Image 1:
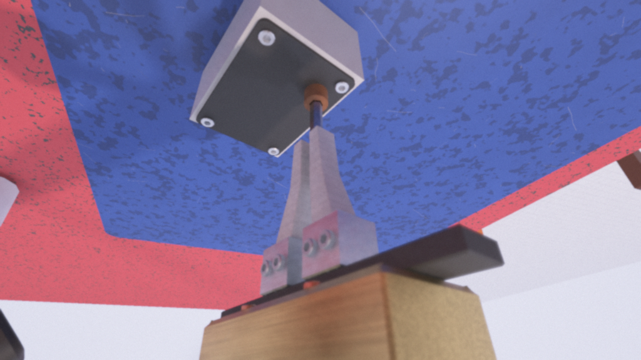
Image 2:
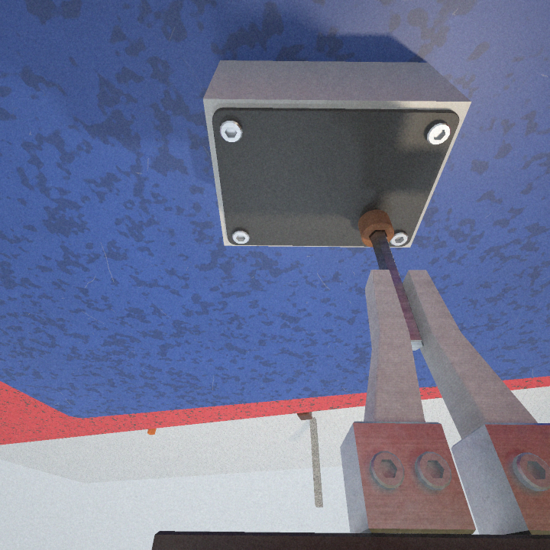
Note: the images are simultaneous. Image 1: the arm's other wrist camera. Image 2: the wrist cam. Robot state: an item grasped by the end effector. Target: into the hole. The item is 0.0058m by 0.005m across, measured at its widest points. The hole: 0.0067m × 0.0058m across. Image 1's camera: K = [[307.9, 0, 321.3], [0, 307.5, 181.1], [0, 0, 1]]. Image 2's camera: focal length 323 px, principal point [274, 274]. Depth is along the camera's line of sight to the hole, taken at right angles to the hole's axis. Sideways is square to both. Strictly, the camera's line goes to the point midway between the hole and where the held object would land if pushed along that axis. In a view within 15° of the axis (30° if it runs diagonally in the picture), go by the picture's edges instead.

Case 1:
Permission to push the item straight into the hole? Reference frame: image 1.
Yes. It's lined up and straight, so guide it straight in.
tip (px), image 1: [316, 105]
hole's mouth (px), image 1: [316, 104]
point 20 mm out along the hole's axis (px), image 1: [316, 137]
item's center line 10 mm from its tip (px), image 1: [316, 120]
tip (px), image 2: [378, 236]
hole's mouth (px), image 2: [377, 236]
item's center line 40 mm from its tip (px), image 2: [409, 333]
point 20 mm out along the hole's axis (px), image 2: [391, 277]
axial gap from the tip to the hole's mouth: 0.4 mm
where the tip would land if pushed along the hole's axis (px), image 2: [377, 236]
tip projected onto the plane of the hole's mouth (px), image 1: [316, 104]
